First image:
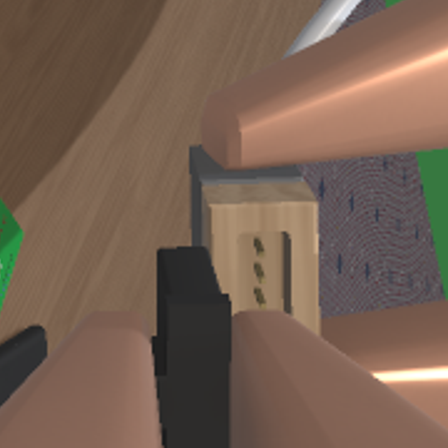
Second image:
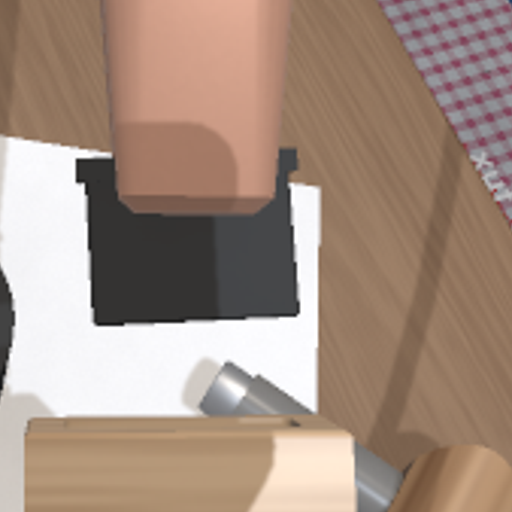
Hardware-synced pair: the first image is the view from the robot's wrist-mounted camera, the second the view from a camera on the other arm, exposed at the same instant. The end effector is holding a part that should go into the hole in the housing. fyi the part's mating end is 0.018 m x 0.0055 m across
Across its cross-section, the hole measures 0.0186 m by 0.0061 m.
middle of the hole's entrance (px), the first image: [265, 312]
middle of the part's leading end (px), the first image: [181, 327]
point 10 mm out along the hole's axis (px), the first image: [280, 355]
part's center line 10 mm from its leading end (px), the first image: [193, 378]
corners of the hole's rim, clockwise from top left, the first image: [236, 232], [290, 230], [293, 391], [240, 393]
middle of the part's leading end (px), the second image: [194, 320]
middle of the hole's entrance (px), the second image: [181, 423]
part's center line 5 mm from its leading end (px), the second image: [190, 261]
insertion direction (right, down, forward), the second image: [0.01, 0.98, -0.21]
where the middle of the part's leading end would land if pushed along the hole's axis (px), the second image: [197, 410]
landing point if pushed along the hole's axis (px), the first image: [175, 296]
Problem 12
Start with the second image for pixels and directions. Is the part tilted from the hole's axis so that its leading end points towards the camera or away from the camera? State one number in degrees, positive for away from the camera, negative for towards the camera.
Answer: +1
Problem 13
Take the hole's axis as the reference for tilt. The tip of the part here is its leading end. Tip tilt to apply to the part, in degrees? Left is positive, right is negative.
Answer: +2°
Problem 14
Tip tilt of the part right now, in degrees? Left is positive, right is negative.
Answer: -2°
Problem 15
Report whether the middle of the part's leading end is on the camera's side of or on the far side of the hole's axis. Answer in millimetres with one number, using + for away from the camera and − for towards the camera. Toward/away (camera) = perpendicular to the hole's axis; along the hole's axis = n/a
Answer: +10.2
